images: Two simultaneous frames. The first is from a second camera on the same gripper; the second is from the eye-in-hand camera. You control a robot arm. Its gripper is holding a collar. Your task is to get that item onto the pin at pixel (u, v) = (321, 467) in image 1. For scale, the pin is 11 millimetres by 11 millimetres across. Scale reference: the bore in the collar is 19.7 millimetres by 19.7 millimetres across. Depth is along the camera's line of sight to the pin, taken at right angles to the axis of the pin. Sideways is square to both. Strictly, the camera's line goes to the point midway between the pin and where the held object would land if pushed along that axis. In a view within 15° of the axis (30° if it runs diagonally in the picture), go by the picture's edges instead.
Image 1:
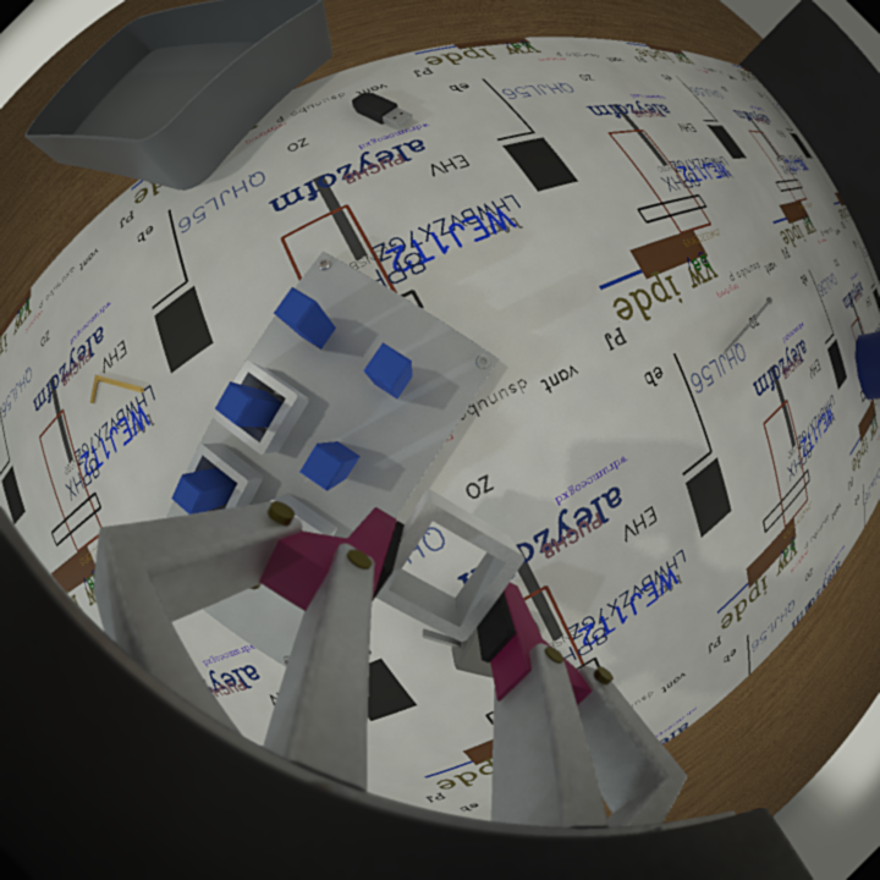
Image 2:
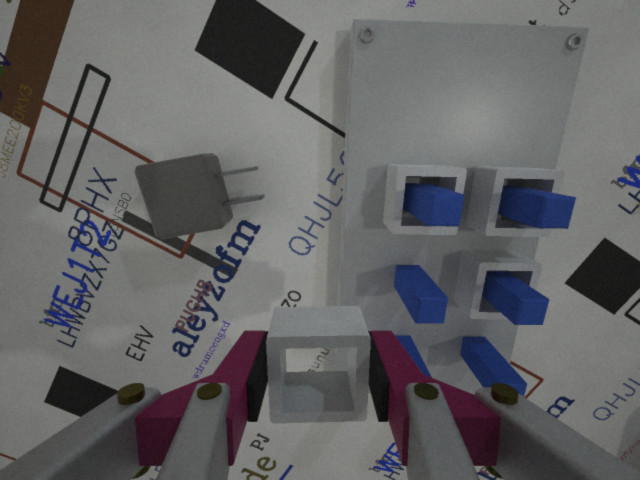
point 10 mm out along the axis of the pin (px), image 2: [442, 326]
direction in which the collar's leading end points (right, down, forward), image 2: [-0.03, -0.25, 0.97]
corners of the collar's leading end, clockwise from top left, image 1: [427, 487], [511, 536], [458, 612], [377, 567]
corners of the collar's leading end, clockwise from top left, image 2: [273, 306], [360, 305], [357, 379], [276, 381]
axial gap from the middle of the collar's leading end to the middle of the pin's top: 18.0 mm
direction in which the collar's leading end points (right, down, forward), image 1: [-0.03, -0.04, 1.00]

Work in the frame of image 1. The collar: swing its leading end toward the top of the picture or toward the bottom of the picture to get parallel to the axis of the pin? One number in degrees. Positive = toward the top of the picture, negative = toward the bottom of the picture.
-1

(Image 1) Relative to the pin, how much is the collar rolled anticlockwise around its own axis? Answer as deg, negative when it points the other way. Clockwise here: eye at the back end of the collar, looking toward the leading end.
+1
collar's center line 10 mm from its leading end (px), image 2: [317, 364]

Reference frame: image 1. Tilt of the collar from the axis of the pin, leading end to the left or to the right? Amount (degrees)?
2° right
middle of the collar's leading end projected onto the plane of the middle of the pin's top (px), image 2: [316, 314]
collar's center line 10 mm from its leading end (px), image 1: [445, 567]
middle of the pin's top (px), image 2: [432, 311]
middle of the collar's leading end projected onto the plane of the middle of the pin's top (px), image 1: [439, 535]

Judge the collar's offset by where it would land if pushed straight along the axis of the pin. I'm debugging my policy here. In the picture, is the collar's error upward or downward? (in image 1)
Downward

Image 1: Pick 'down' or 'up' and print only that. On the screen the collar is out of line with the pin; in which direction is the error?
down
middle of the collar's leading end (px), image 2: [316, 344]
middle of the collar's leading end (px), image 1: [444, 553]
